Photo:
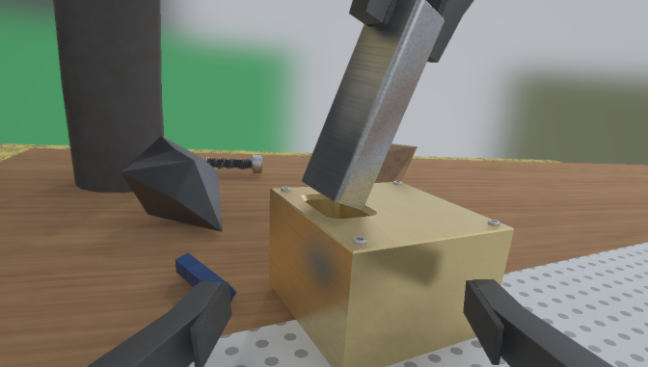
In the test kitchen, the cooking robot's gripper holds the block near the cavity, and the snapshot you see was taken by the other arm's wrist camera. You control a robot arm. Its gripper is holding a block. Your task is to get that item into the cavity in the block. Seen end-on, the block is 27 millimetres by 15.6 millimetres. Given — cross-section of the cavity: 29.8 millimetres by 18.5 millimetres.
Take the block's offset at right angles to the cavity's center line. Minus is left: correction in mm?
2.6 mm
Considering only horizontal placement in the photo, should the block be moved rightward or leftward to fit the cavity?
It should be moved rightward.
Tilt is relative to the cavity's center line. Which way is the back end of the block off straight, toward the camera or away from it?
Away from the camera, by 8.5°.
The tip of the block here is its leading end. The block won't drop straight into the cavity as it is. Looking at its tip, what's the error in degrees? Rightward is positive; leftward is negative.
-18.7°
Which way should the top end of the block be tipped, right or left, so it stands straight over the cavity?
It should be tipped left.
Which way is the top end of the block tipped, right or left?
It's tipped right.
